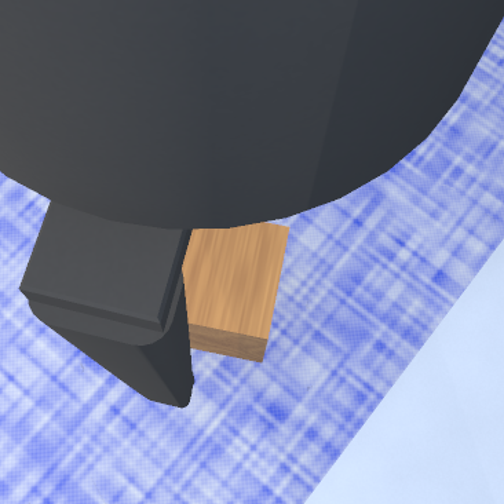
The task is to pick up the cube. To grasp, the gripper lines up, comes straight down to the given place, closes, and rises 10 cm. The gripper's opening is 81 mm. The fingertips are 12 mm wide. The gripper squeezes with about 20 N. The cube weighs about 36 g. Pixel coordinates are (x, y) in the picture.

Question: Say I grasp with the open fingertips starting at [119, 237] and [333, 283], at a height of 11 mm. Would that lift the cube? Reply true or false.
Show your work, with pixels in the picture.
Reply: Way in: clear.
The fingers overlap it by 28 mm from their tips.
Width at the pads: 39 mm
Once gripped, the pads press on it head-on.
Weight: about 36 g
Center of mass: [220, 287], 13 mm horizontally from the middle of where it's gripped
The pads can hold that.
Answer: true
